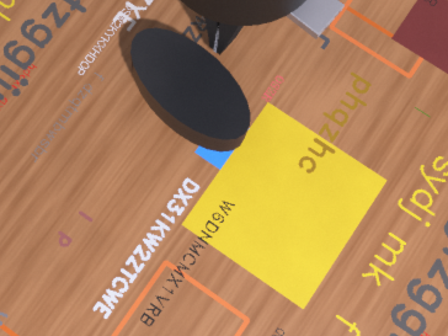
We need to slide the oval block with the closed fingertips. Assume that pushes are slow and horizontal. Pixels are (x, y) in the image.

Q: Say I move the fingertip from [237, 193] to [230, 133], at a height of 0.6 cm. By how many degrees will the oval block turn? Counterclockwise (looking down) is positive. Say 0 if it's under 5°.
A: 13
